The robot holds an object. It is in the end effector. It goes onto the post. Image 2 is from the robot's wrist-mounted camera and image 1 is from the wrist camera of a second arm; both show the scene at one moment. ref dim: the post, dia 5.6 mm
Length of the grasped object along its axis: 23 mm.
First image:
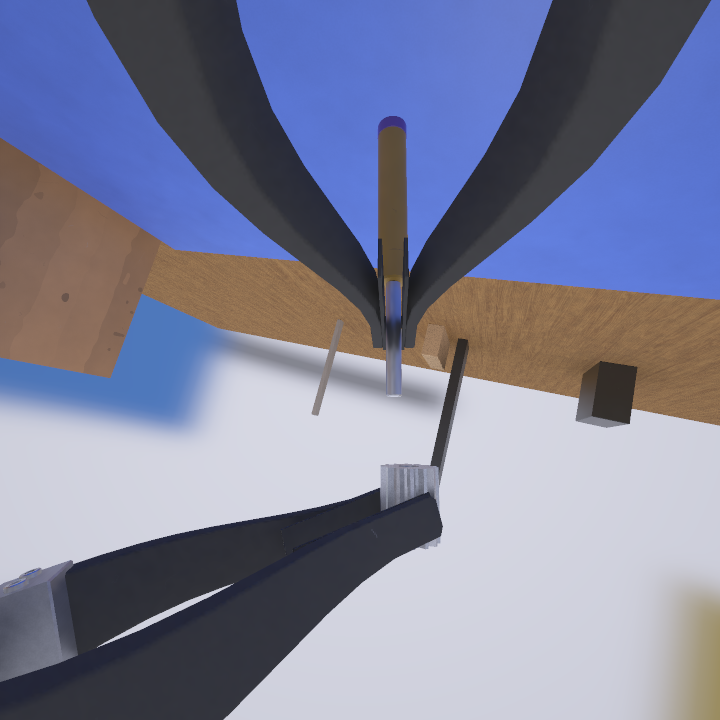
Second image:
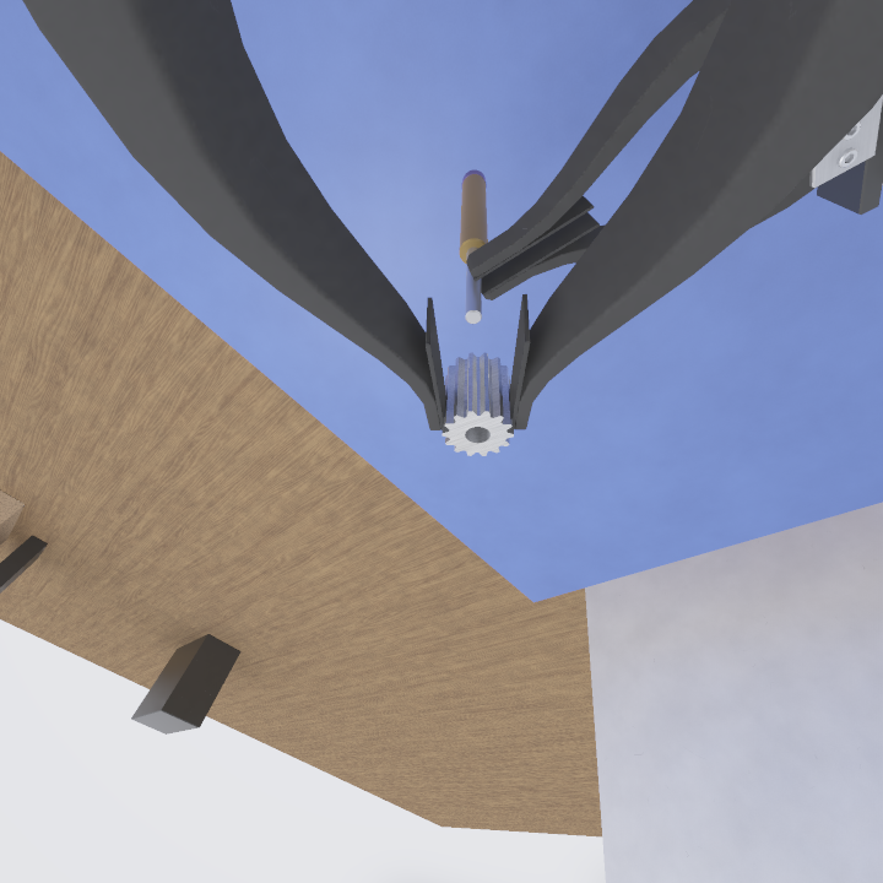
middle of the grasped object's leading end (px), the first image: [408, 466]
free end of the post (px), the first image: [394, 396]
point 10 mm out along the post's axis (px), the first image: [394, 425]
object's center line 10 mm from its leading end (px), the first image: [409, 497]
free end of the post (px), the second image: [473, 317]
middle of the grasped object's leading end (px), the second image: [477, 377]
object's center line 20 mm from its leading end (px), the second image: [477, 426]
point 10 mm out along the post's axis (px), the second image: [473, 336]
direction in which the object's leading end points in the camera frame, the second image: [0.05, -0.78, 0.62]
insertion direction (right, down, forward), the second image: [0.05, -0.78, 0.62]
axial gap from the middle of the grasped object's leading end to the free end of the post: 23.6 mm
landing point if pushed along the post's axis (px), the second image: [477, 329]
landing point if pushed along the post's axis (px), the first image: [407, 396]
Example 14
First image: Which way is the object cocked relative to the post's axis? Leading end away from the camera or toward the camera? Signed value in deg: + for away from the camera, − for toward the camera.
0.0
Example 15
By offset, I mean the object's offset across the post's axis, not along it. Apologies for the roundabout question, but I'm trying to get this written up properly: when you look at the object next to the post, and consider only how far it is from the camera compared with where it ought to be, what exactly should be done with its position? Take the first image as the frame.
Move it closer to the camera
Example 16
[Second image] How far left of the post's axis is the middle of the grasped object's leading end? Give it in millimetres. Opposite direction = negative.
-1.2
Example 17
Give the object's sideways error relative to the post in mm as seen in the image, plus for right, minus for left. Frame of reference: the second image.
+1.2 mm
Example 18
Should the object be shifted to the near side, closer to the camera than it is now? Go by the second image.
Yes
